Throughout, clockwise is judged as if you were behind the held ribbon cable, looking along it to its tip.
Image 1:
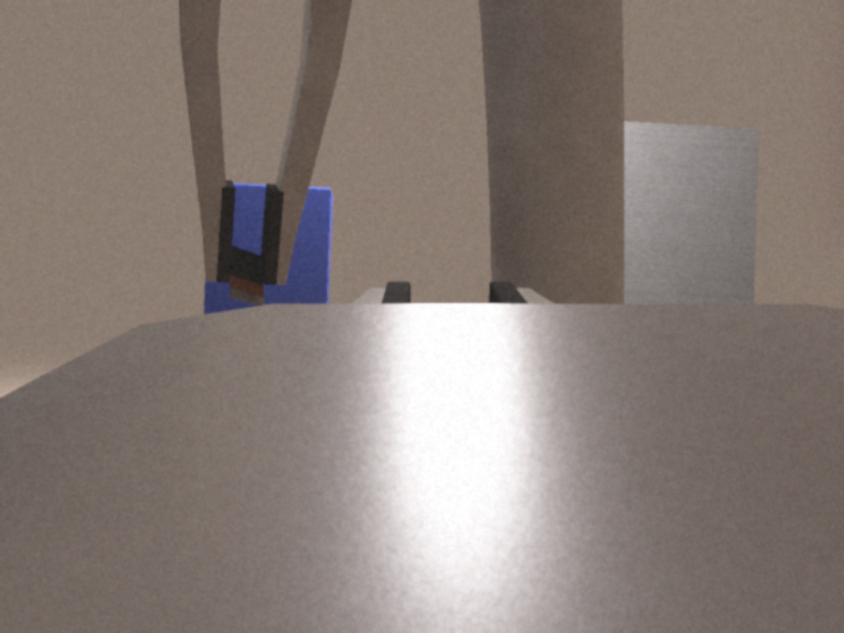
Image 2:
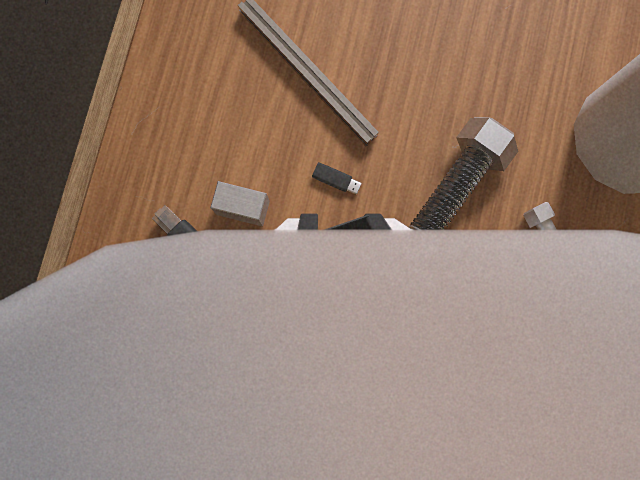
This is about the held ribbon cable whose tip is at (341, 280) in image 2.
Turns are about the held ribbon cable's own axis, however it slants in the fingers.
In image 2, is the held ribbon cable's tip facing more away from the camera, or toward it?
away
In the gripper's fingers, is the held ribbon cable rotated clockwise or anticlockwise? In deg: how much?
anticlockwise, 24°
